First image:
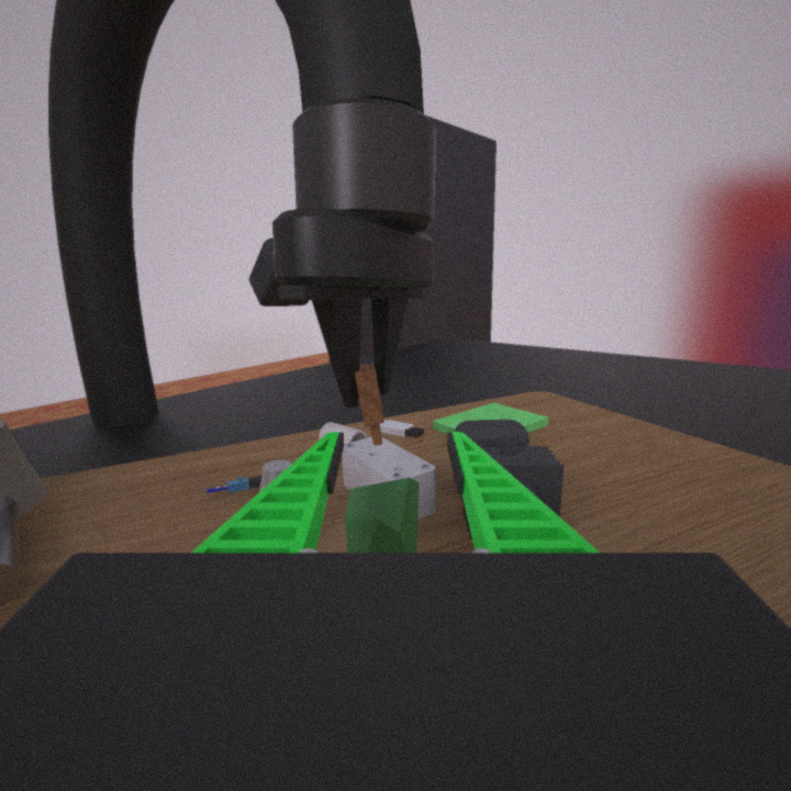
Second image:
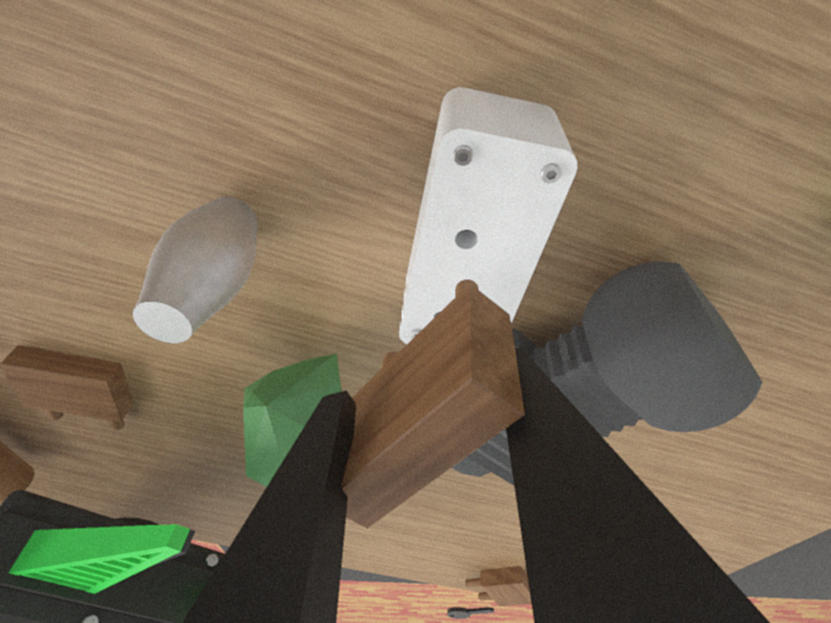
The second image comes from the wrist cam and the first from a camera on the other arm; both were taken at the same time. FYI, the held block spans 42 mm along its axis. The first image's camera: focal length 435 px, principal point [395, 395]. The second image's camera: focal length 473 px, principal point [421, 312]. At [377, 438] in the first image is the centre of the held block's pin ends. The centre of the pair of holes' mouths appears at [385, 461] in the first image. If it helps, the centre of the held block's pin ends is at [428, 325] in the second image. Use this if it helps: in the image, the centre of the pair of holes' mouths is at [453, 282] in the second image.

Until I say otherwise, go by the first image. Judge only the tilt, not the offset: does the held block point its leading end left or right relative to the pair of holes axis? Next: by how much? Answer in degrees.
7° right
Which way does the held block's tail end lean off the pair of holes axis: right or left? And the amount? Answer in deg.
7° left
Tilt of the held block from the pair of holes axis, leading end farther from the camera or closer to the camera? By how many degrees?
6° closer
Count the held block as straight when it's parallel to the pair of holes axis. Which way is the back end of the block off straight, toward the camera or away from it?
Away from the camera, by 6°.
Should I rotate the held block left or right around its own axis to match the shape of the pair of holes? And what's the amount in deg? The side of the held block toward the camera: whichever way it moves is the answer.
28° right
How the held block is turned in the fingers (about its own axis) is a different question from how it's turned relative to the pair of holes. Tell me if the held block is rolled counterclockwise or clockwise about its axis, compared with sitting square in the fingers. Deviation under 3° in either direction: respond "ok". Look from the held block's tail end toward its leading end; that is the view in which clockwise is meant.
Counterclockwise
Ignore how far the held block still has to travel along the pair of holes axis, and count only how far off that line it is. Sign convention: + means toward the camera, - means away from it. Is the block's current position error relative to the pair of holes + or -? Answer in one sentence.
The error is +.
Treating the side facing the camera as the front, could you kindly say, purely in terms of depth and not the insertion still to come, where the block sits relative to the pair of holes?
In front of it
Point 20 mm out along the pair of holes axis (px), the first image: [384, 430]
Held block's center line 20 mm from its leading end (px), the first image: [371, 405]
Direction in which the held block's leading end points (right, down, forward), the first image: [0.16, 0.97, 0.17]
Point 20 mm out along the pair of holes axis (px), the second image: [453, 334]
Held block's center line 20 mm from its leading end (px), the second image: [422, 379]
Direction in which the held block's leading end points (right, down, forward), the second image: [0.08, -0.53, 0.84]
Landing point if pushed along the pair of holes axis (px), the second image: [431, 282]
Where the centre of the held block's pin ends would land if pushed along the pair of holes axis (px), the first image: [378, 464]
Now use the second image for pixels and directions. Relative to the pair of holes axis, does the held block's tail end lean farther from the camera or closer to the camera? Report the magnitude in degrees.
10° closer
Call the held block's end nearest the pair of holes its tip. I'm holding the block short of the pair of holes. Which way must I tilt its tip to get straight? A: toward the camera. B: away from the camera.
A
